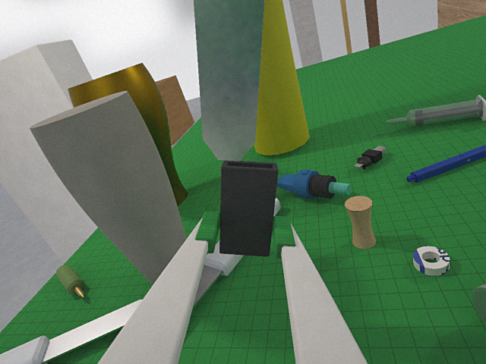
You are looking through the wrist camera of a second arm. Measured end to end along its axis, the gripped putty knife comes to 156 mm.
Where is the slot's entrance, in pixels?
[250, 164]
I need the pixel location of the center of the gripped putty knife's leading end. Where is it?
[229, 159]
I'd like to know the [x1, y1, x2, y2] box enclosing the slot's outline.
[226, 161, 273, 168]
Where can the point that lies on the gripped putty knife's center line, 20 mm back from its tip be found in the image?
[229, 105]
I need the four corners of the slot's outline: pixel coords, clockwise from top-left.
[227, 161], [272, 164], [273, 168], [226, 165]
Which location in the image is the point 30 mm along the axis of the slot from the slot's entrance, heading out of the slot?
[254, 95]
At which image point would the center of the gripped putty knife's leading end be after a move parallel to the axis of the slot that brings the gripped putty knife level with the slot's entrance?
[228, 192]
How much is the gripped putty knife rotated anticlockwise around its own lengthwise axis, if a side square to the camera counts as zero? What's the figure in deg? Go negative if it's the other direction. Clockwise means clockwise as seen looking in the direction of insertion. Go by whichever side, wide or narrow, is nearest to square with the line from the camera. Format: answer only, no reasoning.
-6.2
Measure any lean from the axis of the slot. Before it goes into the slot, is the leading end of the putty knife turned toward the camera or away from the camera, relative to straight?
away
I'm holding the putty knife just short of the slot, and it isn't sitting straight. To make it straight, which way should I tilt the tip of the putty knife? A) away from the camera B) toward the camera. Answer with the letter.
B
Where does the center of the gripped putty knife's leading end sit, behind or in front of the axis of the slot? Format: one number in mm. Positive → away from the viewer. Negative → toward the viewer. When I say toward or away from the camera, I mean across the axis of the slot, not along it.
-29
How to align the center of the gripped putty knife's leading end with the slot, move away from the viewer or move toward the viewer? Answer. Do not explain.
Away
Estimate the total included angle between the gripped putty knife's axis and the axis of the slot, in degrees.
15.9 degrees
